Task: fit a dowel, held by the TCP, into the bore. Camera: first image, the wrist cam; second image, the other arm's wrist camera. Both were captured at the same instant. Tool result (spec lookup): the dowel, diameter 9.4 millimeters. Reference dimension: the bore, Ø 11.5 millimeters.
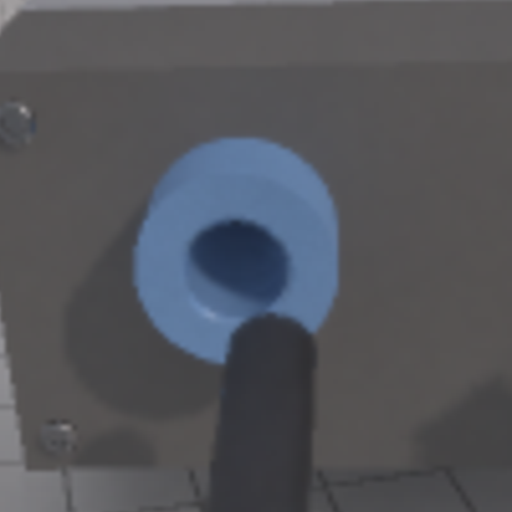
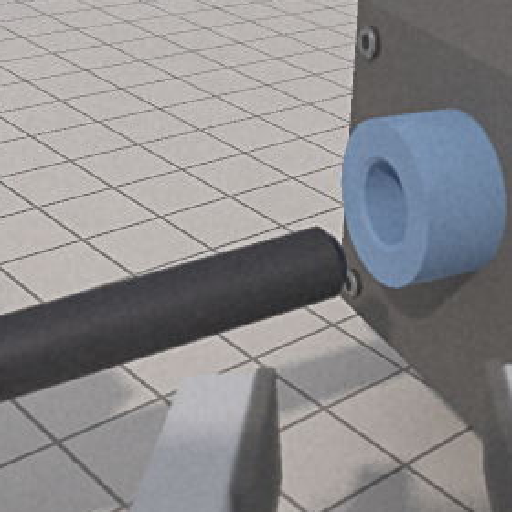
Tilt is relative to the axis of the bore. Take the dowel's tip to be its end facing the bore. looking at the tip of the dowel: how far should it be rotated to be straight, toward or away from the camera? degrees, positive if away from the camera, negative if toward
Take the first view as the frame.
+7°

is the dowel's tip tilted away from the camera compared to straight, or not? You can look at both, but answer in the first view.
no

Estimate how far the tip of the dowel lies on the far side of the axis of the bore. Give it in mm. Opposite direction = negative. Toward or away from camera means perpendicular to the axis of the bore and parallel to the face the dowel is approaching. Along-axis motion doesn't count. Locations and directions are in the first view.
3.7

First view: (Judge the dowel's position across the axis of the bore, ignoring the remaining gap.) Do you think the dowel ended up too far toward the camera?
No

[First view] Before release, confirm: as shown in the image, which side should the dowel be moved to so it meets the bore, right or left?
Left
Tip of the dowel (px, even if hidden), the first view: [272, 343]
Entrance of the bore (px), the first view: [235, 273]
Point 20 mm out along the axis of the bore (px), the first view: [223, 355]
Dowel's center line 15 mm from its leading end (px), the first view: [265, 427]
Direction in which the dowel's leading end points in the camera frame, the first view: [0.06, -0.65, 0.76]
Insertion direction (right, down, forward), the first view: [0.05, -0.56, 0.83]
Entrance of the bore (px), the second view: [381, 204]
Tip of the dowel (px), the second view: [336, 258]
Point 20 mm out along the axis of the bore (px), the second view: [242, 228]
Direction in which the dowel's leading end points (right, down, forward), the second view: [0.87, -0.27, 0.42]
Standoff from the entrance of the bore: 8.8 mm
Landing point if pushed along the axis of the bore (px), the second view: [395, 246]
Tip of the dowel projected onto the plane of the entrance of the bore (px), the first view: [275, 308]

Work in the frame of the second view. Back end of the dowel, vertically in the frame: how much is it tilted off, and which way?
5°, down

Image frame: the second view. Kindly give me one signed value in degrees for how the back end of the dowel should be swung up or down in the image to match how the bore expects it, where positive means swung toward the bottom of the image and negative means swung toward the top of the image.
-5°
